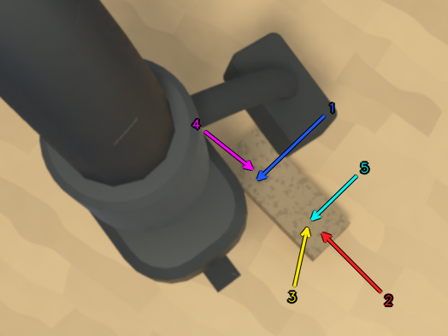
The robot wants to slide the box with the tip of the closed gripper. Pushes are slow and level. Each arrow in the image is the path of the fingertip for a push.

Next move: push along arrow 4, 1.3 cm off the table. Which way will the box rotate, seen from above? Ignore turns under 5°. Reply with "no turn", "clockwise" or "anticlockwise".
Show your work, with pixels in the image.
The push goes from (205, 131) to (251, 168).
In the image, it goes mostly right.
The center of mass is at (284, 194).
The push's line passes through the center of mass.
Pushing right, through the center of mass, slides it with almost no turn.
Answer: no turn
